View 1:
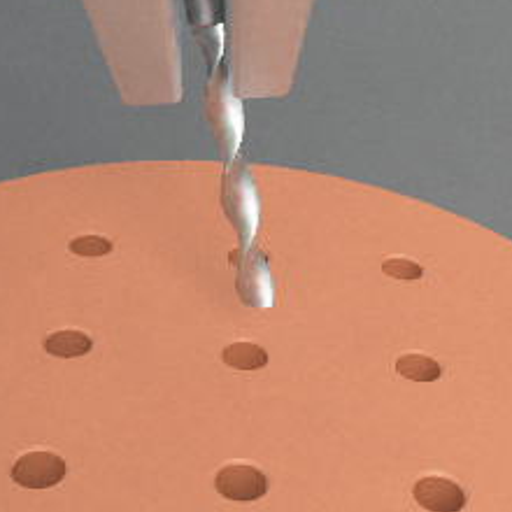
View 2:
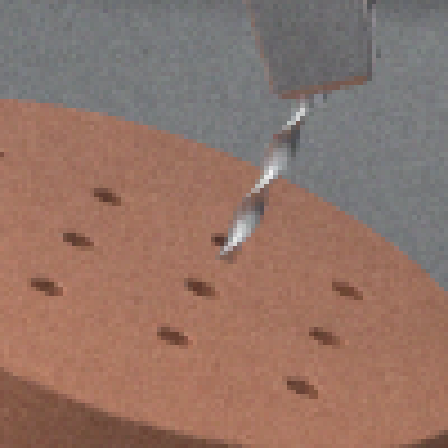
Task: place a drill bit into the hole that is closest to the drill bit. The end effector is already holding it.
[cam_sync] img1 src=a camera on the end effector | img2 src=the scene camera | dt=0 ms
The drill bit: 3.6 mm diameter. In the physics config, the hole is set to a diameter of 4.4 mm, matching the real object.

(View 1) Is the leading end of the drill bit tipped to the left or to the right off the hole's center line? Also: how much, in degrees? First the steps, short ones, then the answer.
Leading end at (256, 302)
20 mm back along its center line: (223, 108)
If it were straight, that would be at (276, 116)
The difference has a component of 54.4 px to the left
At about 11.21 px/mm, that's 54.4 / 11.21 = 4.9 mm
Its rear end leans asin(4.9 / 20) = 14° that way, so its leading end points to the right
So: right, 14°
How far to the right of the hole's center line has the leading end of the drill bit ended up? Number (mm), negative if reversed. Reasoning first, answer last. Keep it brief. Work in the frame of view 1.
Leading end at (256, 302), hole at (245, 353)
Gap along the axis ≈ 5.0 mm
Pushed straight in, it lands at (252, 344)
Its miss has a component of 6.4 px to the right
Scale that way ≈ 10.39 px/mm
Offset = 6.4 / 10.39 = 0.6 mm
So: 0.6
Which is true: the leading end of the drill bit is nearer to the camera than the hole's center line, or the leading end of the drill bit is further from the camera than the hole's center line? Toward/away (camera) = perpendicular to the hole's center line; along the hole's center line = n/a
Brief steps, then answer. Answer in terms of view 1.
View 1: leading end at (256, 302), hole at (245, 353)
View 2: leading end at (224, 259), hole at (202, 287)
Let g be the gap along the axis, d the offset away from view 1's camera, and s the offset to the right in view 1
s ≈ 0.6 mm
In view 1 it looks 4.8 mm out along the axis: 0.79 g + 0.61 d = 4.8
In view 2 it looks 1.3 mm across the axis (right is positive): 0.99 d - 0.11 s = 1.3
Solving: g = 5.0 mm, d = 1.4 mm
So: further
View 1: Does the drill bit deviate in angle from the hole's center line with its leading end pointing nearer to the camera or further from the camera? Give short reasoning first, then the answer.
If it were straight, the drill bit would be seen about 55° from end-on
It's seen about 61° from end-on
Its rear end leans 61 - 55 = 6° further from the camera, so its leading end points nearer to the camera
So: nearer
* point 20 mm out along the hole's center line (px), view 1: (263, 172)
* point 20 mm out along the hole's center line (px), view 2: (255, 149)
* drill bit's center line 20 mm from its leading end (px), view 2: (298, 118)
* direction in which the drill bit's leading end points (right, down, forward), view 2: [-0.41, 0.87, 0.28]
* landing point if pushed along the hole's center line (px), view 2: (211, 293)
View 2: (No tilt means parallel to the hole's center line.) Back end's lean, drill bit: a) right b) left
a
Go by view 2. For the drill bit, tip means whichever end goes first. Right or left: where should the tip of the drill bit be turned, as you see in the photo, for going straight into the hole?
right
